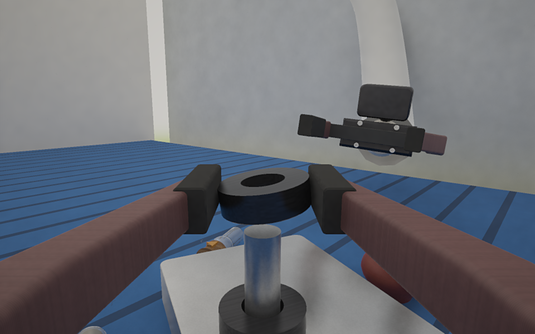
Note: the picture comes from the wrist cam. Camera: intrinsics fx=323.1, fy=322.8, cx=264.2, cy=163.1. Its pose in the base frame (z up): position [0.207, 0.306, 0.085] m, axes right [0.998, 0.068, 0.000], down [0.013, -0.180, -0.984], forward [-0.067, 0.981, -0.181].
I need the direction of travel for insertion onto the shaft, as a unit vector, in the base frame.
[0.00, 0.00, -1.00]

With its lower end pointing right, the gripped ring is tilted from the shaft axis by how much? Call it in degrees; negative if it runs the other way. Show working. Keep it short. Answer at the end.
Lower end at (266, 205)
10 mm back along its center line: (262, 181)
If it were straight, that would be at (266, 180)
The difference has a component of 3.4 px left
At about 2.63 px/mm, that's 3.4 / 2.63 = 1.3 mm
Its top leans asin(1.3 / 10) = 7° that way, so its lower end points right
So: 7

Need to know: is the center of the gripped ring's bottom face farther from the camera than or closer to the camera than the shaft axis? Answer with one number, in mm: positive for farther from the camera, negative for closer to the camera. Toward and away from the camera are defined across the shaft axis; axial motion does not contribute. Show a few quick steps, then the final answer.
Lower end at (266, 205), shaft at (262, 231)
Gap along the axis ≈ 9.0 mm
Pushed straight on, it lands at (266, 228)
Its miss has a component of 2.9 px farther from the camera
Scale that way ≈ 0.99 px/mm
Offset = 2.9 / 0.99 = 2.9 mm
So: 2.9

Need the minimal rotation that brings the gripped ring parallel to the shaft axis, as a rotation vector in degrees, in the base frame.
[-3, 7, 0]

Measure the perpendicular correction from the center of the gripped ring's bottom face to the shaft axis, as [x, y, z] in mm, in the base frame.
[-1.3, -3.1, 0.0]

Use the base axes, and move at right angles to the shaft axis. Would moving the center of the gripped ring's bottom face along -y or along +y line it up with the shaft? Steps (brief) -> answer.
Move right ≈ -1.5 mm, along [1.00, 0.07, 0.00]
Move farther from the camera ≈ -3.0 mm, along [-0.07, 1.00, 0.00]
y: -1.5 × 0.07 + -3.0 × 1.0 = -3.1 mm
So: -y

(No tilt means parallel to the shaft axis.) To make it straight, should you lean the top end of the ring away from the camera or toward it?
away

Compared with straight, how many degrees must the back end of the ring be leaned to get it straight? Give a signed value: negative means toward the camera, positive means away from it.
+3°
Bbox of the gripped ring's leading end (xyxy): [221, 191, 311, 225]
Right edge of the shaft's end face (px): (281, 231)
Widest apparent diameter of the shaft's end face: 37 px
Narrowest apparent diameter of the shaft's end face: 14 px
